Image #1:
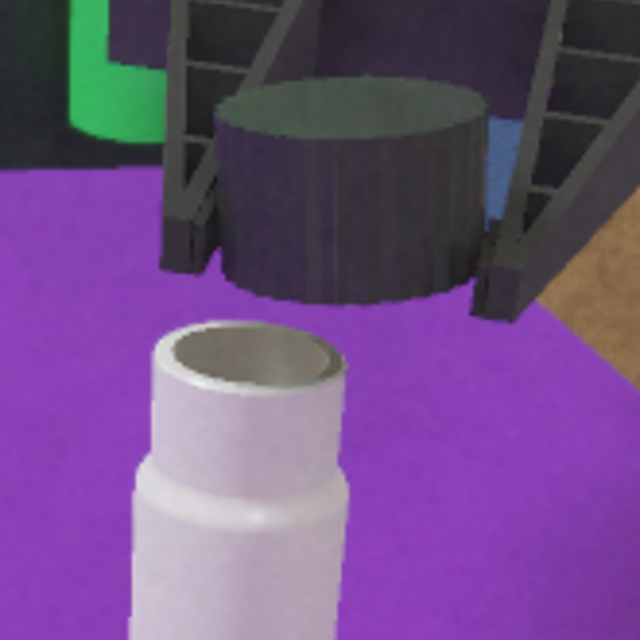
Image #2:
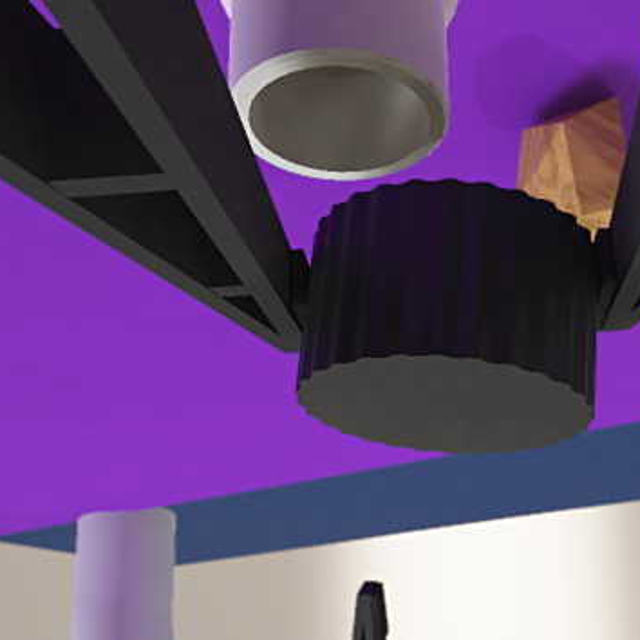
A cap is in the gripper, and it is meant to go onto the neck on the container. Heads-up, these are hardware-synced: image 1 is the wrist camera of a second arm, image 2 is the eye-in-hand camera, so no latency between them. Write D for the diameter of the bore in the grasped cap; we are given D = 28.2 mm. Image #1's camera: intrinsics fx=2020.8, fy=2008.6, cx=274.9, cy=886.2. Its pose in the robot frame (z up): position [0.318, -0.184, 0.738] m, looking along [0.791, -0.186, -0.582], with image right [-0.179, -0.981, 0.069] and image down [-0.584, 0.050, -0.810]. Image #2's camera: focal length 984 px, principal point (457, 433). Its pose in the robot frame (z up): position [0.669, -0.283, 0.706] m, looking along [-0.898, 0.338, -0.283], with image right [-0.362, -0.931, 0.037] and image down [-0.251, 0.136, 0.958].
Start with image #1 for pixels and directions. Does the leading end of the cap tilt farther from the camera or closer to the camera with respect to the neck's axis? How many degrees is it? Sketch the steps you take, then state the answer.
If it were straight, the cap would be seen about 72° from end-on
It's seen about 74° from end-on
Its tail end leans 74 - 72 = 2° farther from the camera, so its leading end points closer to the camera
So: closer, 2°

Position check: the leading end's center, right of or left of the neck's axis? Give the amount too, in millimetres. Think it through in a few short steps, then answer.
Leading end at (352, 265), neck at (250, 354)
Gap along the axis ≈ 15.5 mm
Pushed straight on, it lands at (341, 380)
Its miss has a component of 92.6 px right
Scale that way ≈ 7.45 px/mm
Offset = 92.6 / 7.45 = 12.4 mm
So: right, 12.4 mm

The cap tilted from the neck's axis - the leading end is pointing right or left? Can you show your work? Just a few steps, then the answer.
Leading end at (352, 265)
10 mm back along its center line: (351, 185)
If it were straight, that would be at (359, 186)
The difference has a component of 7.9 px left
At about 7.96 px/mm, that's 7.9 / 7.96 = 1.0 mm
Its tail end leans asin(1.0 / 10) = 6° that way, so its leading end points right
So: right

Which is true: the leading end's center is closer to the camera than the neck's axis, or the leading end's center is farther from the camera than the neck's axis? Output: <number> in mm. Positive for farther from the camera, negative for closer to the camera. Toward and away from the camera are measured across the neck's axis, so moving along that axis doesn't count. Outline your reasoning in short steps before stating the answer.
Image #1: leading end at (352, 265), neck at (250, 354)
Image #2: leading end at (456, 256), neck at (339, 123)
Let g be the gap along the axis, d the offset away from image #1's camera, and s the offset to the right in image #1
s ≈ 12.4 mm
In image #1 it looks 12.0 mm out along the axis: 0.93 g + 0.36 d - 0.01 s = 12.0
In image #2 it looks 14.6 mm out along the axis: 0.83 g - 0.54 d - 0.15 s = 14.6
Solving: g = 15.6 mm, d = -6.5 mm
So: -6.5
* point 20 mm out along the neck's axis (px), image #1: (260, 206)
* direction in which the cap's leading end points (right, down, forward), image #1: [0.03, 0.83, 0.55]
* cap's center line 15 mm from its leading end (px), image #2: (447, 373)
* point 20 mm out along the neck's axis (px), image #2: (340, 277)
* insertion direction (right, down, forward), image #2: [-0.04, -0.96, 0.28]
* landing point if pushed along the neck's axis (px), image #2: (451, 142)
